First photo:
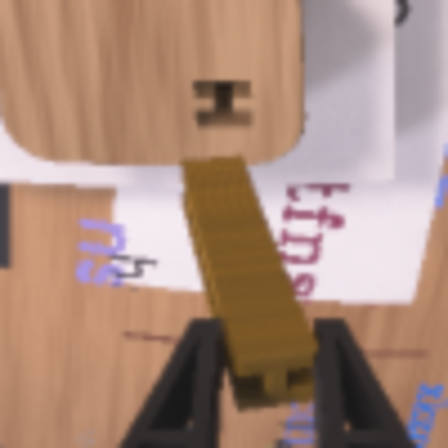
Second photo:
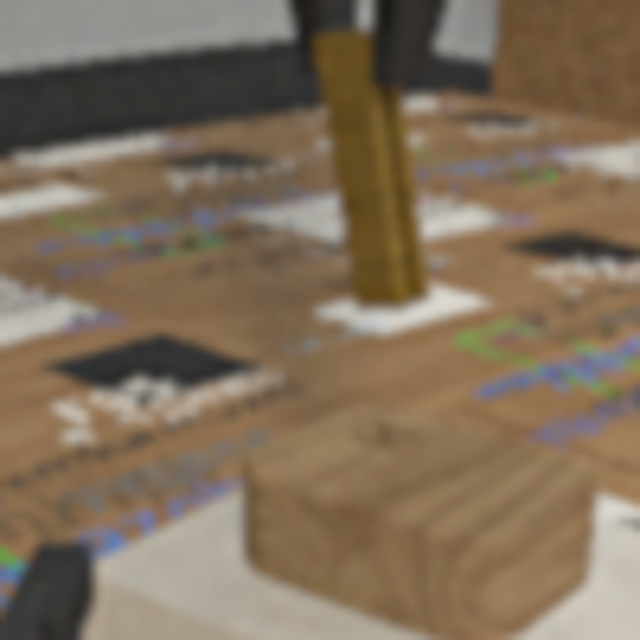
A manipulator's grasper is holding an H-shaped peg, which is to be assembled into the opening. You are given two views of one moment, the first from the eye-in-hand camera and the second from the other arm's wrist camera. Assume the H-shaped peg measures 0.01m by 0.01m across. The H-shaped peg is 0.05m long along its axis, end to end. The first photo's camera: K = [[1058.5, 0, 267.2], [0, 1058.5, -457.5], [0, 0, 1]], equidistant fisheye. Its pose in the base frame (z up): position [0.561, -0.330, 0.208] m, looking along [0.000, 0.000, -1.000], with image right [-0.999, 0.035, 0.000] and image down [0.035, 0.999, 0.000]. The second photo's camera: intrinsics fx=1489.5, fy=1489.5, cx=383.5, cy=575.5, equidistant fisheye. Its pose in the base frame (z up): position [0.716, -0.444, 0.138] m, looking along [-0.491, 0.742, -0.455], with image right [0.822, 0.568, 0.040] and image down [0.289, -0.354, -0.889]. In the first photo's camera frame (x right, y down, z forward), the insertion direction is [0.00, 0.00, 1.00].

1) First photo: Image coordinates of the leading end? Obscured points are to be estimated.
(211, 180)

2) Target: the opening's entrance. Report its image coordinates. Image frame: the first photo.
(223, 104)

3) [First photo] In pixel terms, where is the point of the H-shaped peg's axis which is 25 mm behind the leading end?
(240, 270)

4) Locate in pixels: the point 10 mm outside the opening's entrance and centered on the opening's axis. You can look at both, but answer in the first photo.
(221, 132)

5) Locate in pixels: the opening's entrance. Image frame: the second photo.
(383, 435)

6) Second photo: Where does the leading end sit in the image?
(393, 305)

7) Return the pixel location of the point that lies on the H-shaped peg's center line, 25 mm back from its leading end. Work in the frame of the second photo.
(374, 169)

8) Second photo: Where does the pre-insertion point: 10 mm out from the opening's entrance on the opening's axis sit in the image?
(386, 385)

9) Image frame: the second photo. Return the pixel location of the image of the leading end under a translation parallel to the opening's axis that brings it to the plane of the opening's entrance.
(387, 437)

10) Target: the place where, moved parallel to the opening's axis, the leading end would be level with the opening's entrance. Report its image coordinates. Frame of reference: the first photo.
(218, 104)

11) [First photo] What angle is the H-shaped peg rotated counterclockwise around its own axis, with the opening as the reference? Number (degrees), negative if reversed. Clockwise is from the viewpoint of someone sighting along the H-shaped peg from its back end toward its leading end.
-2.0

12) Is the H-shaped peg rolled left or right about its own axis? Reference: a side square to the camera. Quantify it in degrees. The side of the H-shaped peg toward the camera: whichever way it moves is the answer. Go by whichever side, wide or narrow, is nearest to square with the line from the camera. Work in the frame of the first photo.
12.5 degrees right

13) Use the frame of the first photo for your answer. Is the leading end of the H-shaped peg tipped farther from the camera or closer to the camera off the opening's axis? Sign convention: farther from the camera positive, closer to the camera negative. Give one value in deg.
2.5

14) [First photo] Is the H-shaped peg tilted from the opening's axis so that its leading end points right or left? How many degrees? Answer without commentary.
11.7 degrees left

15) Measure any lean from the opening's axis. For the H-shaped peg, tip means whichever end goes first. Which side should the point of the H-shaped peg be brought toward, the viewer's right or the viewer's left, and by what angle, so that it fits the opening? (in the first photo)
The viewer's right, 11.7°
